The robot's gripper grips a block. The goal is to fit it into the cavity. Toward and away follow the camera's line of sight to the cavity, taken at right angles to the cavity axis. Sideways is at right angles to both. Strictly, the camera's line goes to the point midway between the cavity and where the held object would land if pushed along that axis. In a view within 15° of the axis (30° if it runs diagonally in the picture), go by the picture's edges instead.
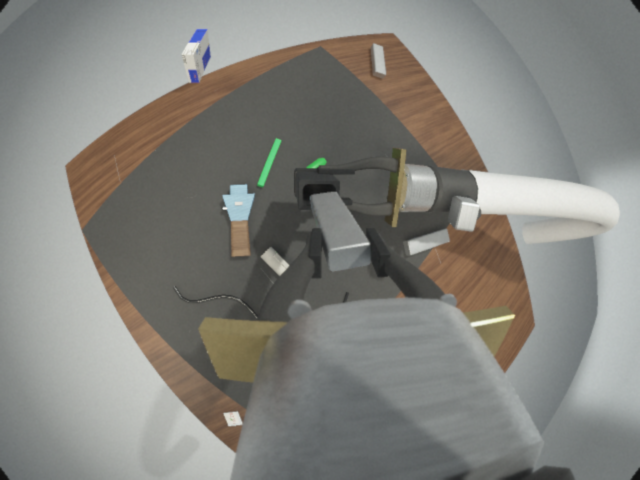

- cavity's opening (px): [319, 195]
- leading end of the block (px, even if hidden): [324, 201]
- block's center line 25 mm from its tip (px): [329, 212]
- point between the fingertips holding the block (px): [343, 237]
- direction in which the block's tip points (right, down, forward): [-0.13, -0.47, 0.87]
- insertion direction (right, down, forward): [-0.14, -0.42, 0.90]

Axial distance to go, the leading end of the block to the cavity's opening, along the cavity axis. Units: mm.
Unclear at this size: roughly 0 to 14 mm. A closer look would help.
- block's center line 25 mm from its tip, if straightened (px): [329, 210]
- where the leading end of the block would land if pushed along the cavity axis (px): [322, 198]

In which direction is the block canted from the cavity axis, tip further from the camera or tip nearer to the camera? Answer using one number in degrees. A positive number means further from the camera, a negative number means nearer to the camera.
-3

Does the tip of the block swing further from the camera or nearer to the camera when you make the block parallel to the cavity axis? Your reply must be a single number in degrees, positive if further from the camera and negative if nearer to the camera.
+3

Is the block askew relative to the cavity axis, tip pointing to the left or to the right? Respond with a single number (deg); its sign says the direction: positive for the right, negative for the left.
+2

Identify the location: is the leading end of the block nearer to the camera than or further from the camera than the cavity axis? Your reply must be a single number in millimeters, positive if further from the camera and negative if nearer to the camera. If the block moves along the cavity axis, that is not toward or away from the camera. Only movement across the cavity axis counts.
+4.1

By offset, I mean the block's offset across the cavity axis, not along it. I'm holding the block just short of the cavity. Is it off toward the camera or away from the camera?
It's off away from the camera.

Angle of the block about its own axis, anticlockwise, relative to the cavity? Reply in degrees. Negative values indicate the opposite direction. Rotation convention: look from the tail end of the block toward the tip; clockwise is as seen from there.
+9

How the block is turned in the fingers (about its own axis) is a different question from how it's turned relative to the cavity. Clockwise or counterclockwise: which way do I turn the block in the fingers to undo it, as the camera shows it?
clockwise

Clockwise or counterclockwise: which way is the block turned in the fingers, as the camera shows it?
counterclockwise
